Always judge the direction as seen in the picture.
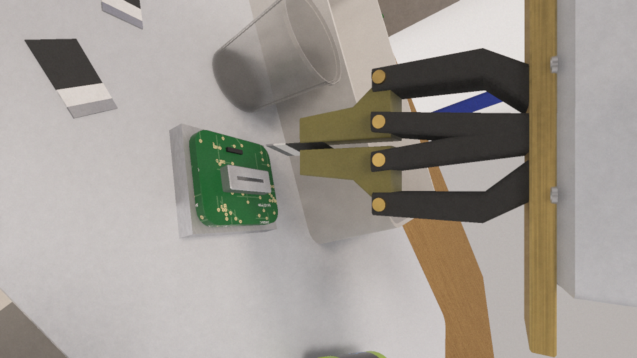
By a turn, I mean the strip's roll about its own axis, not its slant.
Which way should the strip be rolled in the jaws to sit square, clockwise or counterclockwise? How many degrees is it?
12 degrees counterclockwise

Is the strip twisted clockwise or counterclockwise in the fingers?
Clockwise
